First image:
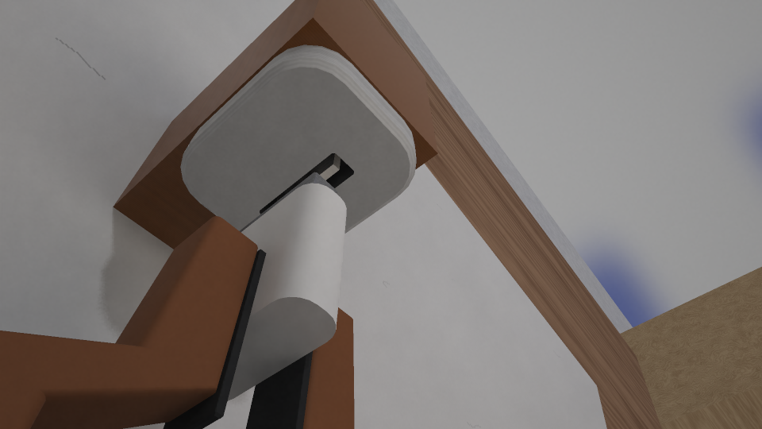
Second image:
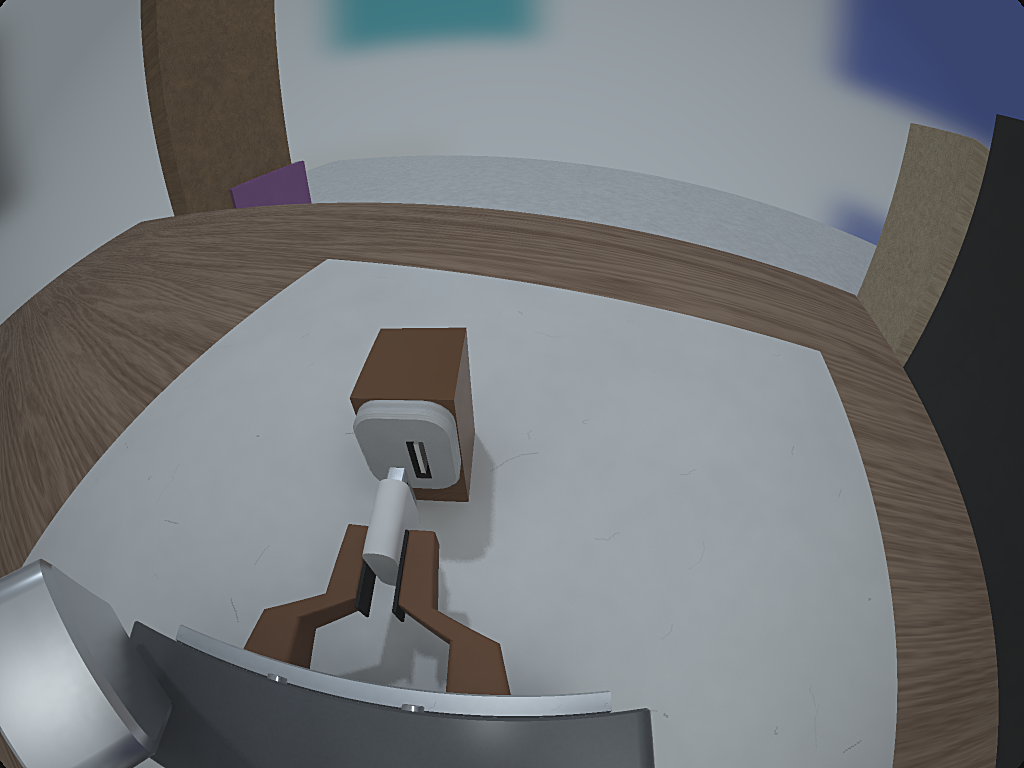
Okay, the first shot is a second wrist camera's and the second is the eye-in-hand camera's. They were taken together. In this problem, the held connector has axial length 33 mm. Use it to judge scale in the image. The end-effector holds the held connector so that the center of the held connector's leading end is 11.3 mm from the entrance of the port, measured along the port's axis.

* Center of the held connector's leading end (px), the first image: (285, 213)
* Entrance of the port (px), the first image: (305, 192)
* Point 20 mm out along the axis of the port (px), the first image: (292, 256)
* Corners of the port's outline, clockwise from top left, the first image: (257, 211), (333, 151), (355, 172), (280, 229)
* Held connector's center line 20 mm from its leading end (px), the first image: (266, 289)
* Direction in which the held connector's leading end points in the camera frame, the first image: [0.00, -0.59, 0.80]
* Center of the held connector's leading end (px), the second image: (403, 485)
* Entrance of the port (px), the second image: (419, 461)
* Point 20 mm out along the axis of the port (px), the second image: (410, 507)
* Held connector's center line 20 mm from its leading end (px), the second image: (393, 536)
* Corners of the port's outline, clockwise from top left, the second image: (405, 441), (423, 441), (432, 478), (416, 478)
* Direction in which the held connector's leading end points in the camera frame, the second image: [0.01, -0.67, 0.75]
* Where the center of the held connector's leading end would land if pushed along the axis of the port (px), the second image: (409, 460)
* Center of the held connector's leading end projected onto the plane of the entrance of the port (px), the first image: (293, 180)

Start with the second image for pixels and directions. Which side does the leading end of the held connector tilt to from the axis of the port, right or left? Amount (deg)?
0°

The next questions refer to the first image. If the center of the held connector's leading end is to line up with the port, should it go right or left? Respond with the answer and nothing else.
Right

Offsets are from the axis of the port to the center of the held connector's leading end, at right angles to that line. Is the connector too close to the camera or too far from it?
Too close
